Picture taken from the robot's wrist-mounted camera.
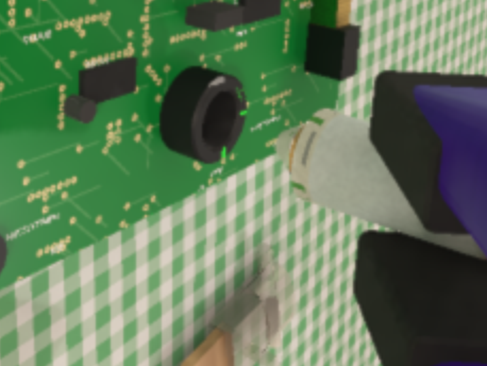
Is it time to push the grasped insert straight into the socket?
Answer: Yes. It's lined up and straight, so guide it straight in.
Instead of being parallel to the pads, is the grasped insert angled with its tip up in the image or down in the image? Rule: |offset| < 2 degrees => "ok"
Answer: ok
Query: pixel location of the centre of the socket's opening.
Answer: (221, 120)
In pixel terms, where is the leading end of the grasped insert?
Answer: (282, 142)
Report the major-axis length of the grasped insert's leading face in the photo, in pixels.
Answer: 24 px
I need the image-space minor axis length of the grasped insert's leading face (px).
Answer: 12 px
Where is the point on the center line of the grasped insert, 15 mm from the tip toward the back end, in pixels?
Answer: (382, 176)
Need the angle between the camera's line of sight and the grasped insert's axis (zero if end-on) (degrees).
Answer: 62.0 degrees
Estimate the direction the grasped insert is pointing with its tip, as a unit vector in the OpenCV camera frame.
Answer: [-0.75, -0.17, 0.64]
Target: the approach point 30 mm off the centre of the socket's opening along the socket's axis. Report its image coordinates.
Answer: (416, 185)
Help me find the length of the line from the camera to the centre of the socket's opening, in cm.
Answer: 12.6 cm
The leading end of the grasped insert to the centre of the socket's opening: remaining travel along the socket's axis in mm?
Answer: 10.6 mm
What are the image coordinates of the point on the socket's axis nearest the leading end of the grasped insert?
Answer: (283, 140)
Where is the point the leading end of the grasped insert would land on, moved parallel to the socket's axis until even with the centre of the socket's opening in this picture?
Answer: (220, 122)
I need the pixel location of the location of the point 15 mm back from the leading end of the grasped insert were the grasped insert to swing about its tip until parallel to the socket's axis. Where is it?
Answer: (382, 176)
